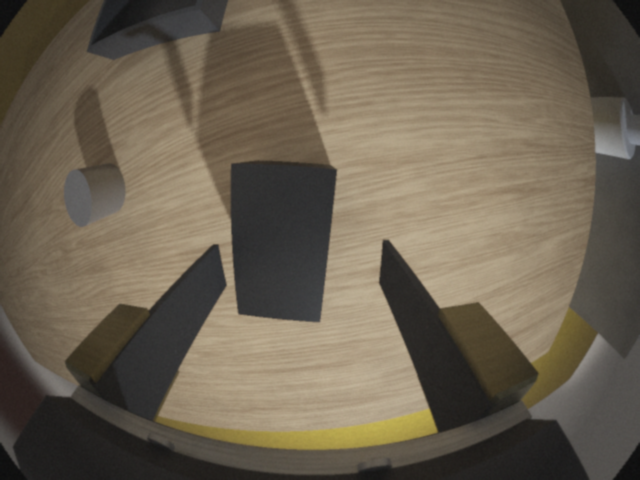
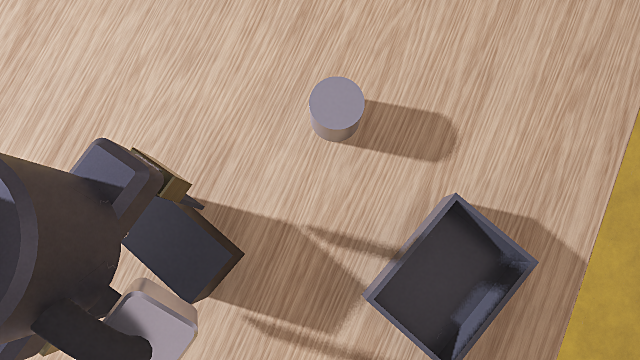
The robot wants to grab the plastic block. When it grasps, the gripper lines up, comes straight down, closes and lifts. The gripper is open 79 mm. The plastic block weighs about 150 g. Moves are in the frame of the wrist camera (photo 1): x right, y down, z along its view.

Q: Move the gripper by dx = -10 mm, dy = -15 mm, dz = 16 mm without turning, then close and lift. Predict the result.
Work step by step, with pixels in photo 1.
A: Open fingertips: [217, 237] and [355, 233]
Their height above the table: 24 mm
Way in: clear.
The fingers overlap it by 24 mm from their tips.
Width at the pads: 47 mm
Once gripped, the pads press on it about 5° from head-on.
Weight: about 150 g
Center of mass: [285, 235], 1 mm horizontally from the middle of where it's gripped
The pads can hold that.
Answer: It's held firmly, and lifts cleanly.
